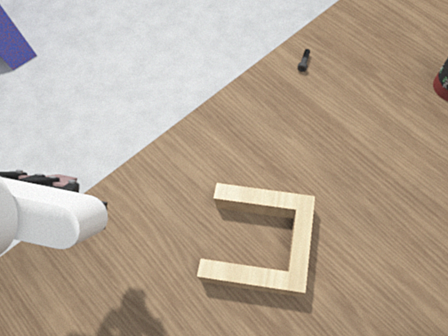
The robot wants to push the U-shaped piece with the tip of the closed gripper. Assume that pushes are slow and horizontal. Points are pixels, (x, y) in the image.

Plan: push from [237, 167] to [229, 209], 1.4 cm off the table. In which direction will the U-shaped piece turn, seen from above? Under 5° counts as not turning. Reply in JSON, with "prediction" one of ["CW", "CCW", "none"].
{"prediction": "CCW"}
